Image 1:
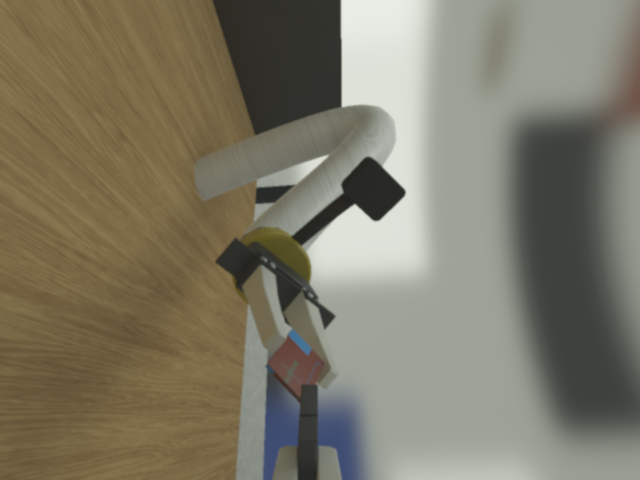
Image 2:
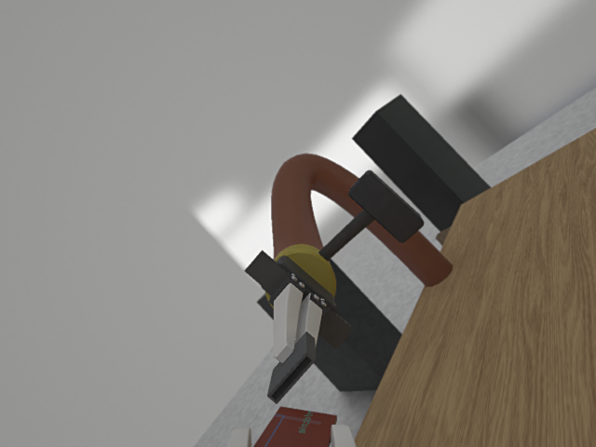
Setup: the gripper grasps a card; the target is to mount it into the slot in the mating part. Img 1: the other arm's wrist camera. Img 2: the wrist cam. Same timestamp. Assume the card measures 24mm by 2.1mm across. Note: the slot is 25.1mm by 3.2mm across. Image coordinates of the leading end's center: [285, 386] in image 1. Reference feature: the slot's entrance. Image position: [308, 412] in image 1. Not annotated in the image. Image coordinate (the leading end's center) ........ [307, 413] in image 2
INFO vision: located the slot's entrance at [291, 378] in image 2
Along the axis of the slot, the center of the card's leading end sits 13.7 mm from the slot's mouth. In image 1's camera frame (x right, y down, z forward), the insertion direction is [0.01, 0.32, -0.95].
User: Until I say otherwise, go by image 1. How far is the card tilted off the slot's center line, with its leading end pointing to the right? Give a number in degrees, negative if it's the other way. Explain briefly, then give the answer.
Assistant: Leading end at [285, 386]
30 mm back along its center line: [306, 348]
If it were straight, that would be at [291, 342]
The difference has a component of 15.7 px to the right
At about 1.95 px/mm, that's 15.7 / 1.95 = 8.1 mm
Its tail end leans asin(8.1 / 30) = 16° that way, so its leading end points to the left
=> -16
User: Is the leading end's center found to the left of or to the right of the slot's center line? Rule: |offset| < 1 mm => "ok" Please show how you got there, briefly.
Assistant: Leading end at [285, 386], slot at [308, 412]
Gap along the axis ≈ 13.7 mm
Pushed straight in, it lands at [282, 412]
Its miss has a component of 26.1 px to the left
Scale that way ≈ 2.6 px/mm
Offset = 26.1 / 2.6 = 10.0 mm
=> left
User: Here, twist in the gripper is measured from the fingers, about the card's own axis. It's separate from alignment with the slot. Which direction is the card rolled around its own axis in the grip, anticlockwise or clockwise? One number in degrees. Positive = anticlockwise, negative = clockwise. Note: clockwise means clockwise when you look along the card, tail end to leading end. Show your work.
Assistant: Across its leading end, its midline runs from [266, 365] to [305, 406]
Square in the fingers, that would run from [266, 365] to [305, 407]
So it's rolled about 1° clockwise
=> -1
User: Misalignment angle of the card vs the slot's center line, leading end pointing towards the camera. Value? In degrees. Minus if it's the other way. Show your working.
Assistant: Leading end at [285, 386]
30 mm back along its center line: [306, 348]
If it were straight, that would be at [291, 342]
The difference has a component of 3.7 px further from the camera
At about 1.65 px/mm, that's 3.7 / 1.65 = 2.2 mm
Its tail end leans asin(2.2 / 30) = 4° that way, so its leading end points nearer to the camera
=> 4
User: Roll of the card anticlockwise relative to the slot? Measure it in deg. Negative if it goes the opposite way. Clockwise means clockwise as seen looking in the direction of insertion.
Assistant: -48
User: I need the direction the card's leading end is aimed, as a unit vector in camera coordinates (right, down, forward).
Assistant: [-0.25, 0.21, -0.94]
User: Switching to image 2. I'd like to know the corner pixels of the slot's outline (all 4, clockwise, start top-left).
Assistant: [306, 355], [311, 360], [276, 400], [270, 396]
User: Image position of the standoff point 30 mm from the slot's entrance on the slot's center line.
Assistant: [286, 425]
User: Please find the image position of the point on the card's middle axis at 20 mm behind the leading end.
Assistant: [293, 443]
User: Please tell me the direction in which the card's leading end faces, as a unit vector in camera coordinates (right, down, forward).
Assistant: [0.29, 0.07, 0.95]
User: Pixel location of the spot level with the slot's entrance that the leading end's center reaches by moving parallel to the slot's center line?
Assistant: [307, 393]
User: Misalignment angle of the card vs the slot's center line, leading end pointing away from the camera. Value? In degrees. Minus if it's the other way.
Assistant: 6
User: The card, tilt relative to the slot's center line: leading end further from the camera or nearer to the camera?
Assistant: further
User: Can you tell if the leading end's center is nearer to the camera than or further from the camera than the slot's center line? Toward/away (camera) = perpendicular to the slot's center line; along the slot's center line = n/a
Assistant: further
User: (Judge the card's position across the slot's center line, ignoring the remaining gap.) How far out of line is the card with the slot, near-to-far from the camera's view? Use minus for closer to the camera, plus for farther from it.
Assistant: +6.3 mm
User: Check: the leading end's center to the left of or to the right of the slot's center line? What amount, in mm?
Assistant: right, 7.8 mm
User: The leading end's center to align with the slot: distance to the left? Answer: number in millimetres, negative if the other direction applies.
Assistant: 7.8
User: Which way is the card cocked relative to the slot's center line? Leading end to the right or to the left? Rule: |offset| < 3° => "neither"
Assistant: right
